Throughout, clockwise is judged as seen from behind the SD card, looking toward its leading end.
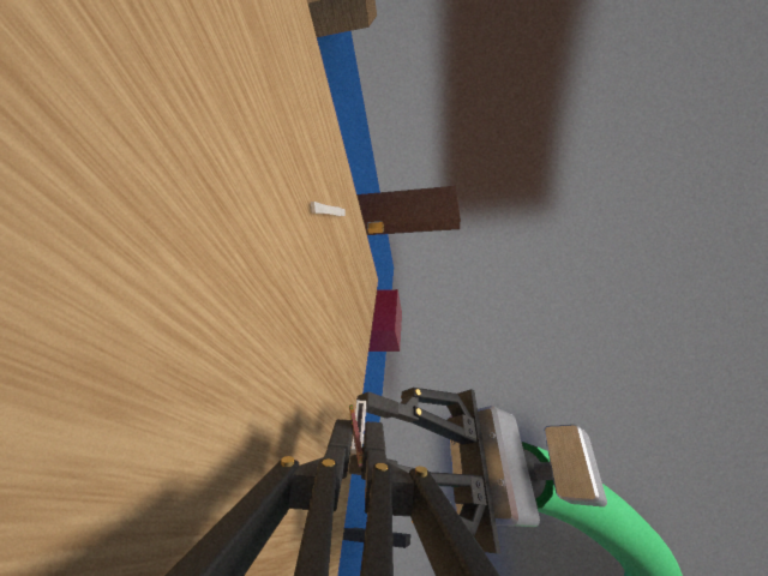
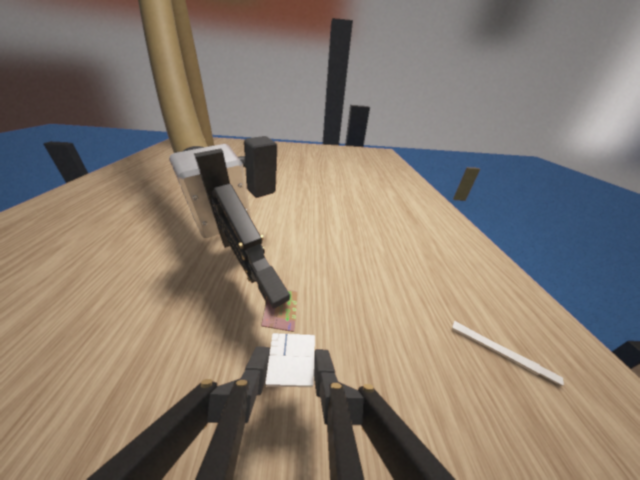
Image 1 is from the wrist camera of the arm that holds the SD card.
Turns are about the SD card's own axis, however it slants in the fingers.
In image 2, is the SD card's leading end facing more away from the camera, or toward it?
Toward
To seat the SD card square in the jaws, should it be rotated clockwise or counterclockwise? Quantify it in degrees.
19° clockwise
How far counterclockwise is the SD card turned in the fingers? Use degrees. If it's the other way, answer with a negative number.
+19
